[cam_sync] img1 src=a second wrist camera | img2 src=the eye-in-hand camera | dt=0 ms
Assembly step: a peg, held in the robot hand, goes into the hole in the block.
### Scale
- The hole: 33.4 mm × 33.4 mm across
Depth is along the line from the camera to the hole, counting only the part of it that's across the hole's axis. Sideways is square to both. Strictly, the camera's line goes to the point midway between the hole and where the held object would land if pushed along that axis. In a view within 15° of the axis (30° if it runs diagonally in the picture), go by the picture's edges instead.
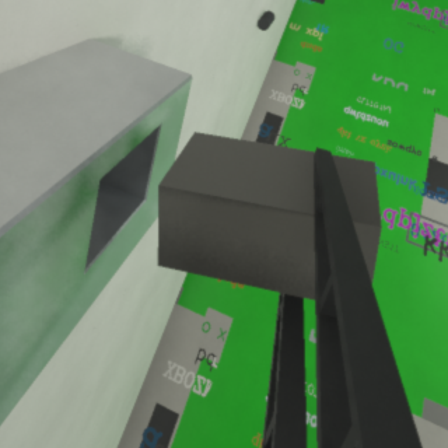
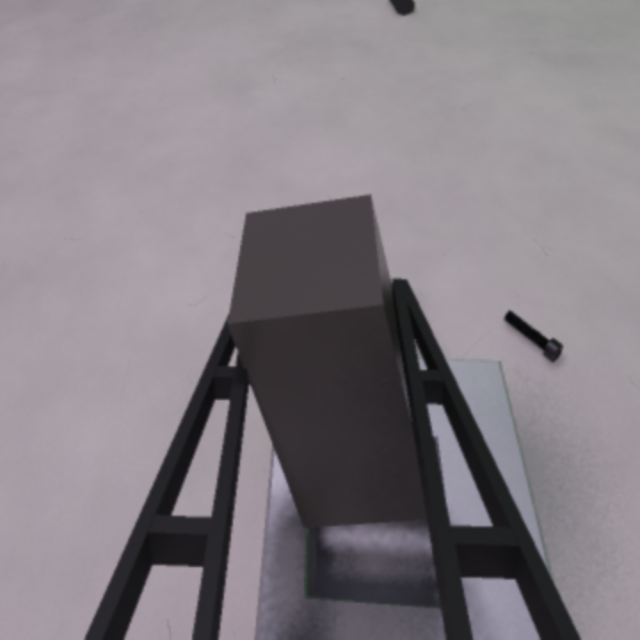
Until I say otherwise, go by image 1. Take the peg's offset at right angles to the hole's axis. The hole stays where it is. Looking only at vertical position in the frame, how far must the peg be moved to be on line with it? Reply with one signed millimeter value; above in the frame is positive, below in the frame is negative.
-5.2 mm
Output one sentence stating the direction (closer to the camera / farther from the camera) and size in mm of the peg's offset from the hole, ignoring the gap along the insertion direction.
The peg is 1.6 mm farther from the camera.
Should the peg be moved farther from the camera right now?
No
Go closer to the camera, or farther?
Closer.
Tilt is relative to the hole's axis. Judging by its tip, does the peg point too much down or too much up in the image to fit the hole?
down
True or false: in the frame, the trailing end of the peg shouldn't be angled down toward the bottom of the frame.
False
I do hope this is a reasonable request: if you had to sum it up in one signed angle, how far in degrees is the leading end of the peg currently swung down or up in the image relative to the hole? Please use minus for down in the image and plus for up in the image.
-10°
